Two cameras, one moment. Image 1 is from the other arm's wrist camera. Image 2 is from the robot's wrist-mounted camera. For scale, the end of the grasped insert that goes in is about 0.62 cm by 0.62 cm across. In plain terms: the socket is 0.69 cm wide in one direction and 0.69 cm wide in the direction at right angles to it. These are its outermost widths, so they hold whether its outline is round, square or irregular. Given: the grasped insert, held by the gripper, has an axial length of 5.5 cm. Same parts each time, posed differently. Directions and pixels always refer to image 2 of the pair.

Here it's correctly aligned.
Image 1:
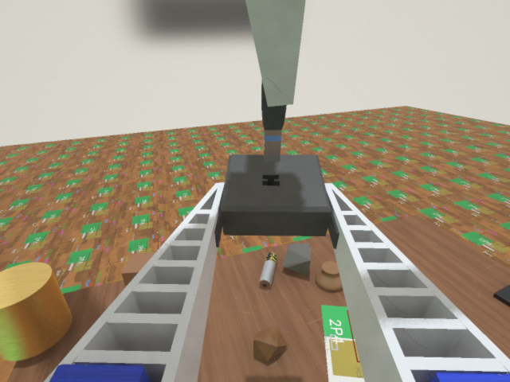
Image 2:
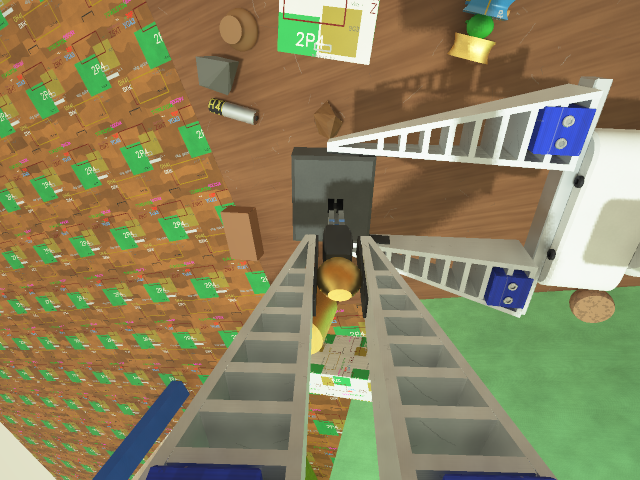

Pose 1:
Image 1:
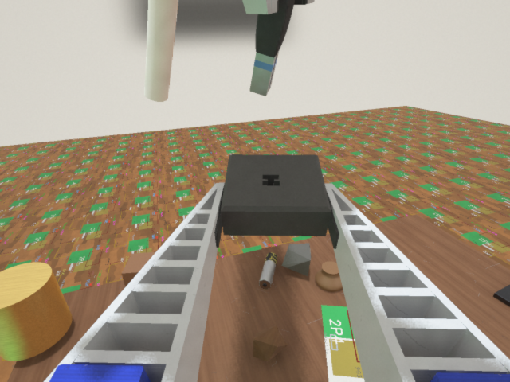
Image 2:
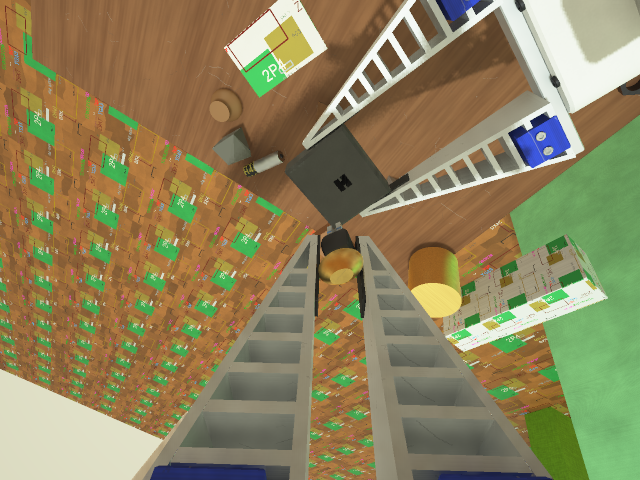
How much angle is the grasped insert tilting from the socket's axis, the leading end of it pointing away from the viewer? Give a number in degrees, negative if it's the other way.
13.3
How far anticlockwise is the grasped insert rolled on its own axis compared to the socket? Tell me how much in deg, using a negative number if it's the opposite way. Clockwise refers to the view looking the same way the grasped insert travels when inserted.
-15.3
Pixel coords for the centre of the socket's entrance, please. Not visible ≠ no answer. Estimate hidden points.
(342, 183)
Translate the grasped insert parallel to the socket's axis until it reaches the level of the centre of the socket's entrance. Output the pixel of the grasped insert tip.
(334, 199)
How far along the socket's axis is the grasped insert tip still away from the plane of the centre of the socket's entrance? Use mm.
35.2 mm
